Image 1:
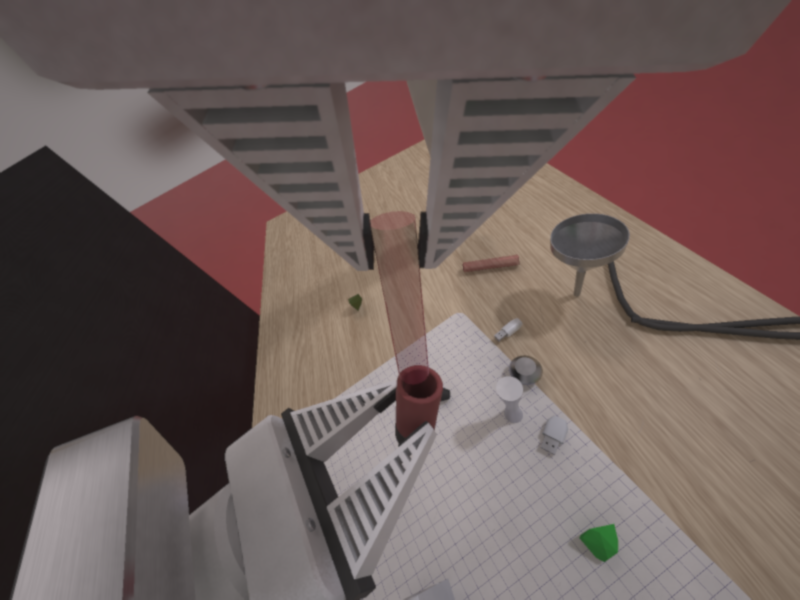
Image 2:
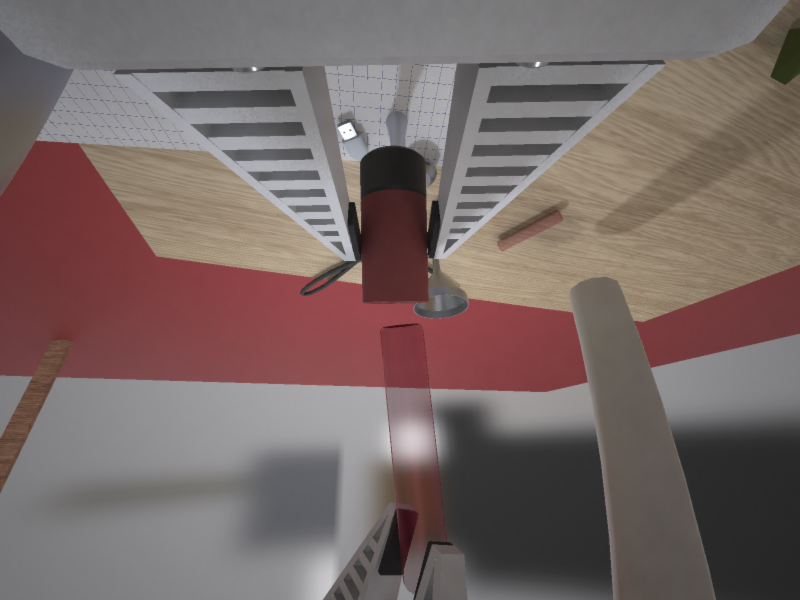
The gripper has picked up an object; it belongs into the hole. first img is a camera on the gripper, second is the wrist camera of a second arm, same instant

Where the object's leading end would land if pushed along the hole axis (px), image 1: (412,382)
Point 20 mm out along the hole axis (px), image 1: (422,354)
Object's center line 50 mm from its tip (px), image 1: (401,284)

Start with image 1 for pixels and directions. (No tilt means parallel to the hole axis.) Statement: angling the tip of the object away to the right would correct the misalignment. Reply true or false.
false

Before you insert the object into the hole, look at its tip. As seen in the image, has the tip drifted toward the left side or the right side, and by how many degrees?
The right side, 8 degrees
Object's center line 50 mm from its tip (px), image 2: (417,488)
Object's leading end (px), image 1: (413,372)
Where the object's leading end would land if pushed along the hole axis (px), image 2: (400,302)
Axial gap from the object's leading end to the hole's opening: 7.6 mm
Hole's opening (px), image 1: (419,382)
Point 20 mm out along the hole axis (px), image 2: (397,362)
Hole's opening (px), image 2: (395,303)
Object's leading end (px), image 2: (401,325)
